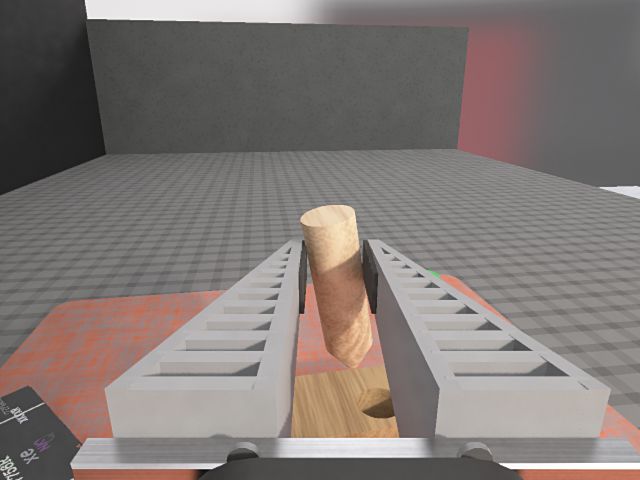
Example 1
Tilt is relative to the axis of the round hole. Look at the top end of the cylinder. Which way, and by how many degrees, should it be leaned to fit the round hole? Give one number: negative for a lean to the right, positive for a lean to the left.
-8°
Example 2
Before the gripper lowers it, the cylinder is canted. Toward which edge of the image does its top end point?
Left
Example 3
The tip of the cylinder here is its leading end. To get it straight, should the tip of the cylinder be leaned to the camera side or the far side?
Lean it 8° to the camera side.
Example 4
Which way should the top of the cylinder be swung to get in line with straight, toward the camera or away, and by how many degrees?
Away from the camera, 8°
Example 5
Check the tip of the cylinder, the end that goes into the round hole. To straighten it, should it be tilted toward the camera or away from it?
Toward the camera
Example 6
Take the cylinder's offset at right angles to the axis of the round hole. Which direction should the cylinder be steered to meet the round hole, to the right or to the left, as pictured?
It should be steered to the right.
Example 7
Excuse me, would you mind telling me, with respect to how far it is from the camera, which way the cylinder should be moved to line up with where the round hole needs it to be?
Farther from the camera
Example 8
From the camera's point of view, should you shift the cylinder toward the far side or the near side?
The far side
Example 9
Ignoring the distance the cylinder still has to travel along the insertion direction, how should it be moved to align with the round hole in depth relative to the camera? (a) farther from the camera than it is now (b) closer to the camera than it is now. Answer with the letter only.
a
